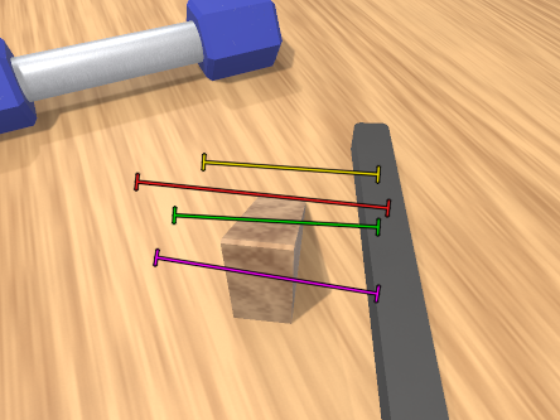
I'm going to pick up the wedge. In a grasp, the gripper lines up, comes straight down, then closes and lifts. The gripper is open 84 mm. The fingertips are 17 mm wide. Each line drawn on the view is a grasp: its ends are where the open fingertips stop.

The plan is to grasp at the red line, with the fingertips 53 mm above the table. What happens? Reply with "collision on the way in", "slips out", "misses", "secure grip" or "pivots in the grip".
misses
